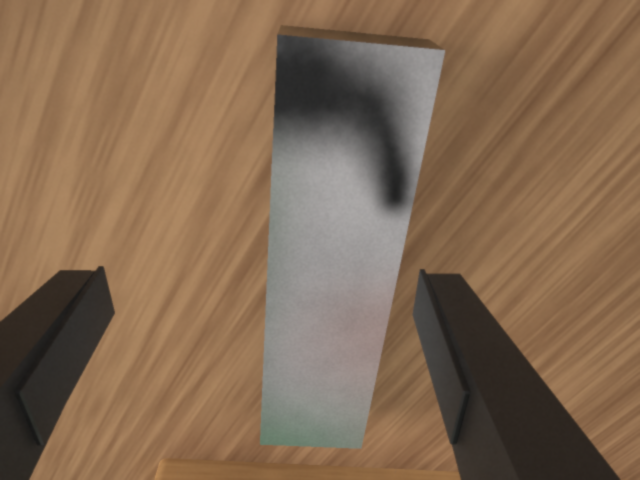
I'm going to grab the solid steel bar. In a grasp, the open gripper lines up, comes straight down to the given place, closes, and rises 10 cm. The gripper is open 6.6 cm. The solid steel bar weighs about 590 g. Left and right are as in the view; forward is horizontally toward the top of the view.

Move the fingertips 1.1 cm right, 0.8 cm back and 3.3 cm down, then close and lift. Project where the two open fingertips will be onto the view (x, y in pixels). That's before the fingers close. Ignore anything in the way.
(197, 243) and (428, 246)

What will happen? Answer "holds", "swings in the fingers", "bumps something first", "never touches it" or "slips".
holds
